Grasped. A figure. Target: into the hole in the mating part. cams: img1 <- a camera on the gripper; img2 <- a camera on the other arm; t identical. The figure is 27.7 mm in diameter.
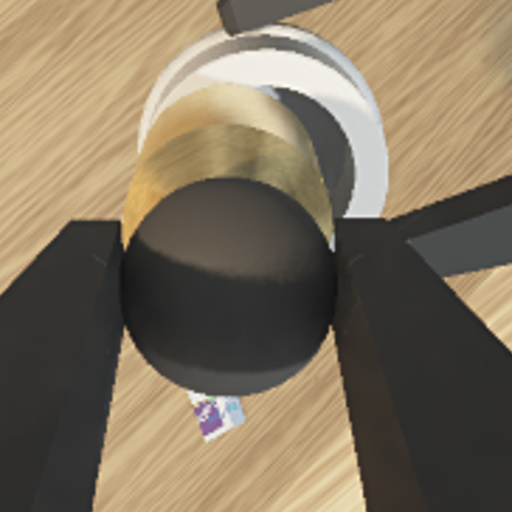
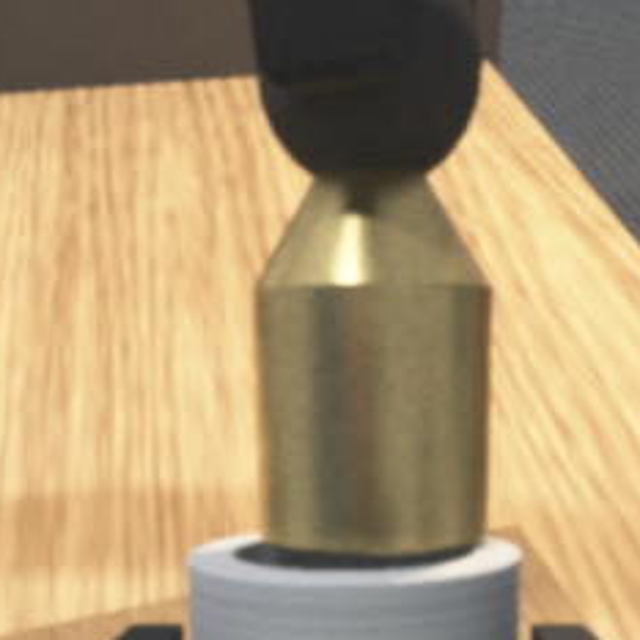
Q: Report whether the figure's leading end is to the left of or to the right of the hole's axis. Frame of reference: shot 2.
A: Right
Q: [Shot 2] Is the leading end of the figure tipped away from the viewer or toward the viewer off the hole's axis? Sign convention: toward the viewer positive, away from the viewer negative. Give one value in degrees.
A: 0.0
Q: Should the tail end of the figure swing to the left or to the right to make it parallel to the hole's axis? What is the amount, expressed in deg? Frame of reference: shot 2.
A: 0.0°
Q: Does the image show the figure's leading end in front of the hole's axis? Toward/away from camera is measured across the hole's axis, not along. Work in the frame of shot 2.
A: No
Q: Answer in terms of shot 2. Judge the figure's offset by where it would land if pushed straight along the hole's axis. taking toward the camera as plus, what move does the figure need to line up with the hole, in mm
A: +5.3 mm
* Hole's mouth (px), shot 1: (264, 177)
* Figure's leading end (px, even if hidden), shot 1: (227, 174)
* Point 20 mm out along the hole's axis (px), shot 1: (269, 213)
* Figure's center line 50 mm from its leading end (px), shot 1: (228, 284)
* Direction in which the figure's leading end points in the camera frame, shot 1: [-0.01, -0.35, 0.94]
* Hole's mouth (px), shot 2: (354, 549)
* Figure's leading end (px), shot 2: (373, 536)
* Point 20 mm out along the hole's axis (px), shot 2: (351, 373)
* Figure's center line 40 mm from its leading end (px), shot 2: (370, 181)
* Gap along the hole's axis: 0.7 mm
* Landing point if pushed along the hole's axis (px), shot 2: (373, 542)
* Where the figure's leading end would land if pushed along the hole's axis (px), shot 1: (227, 173)
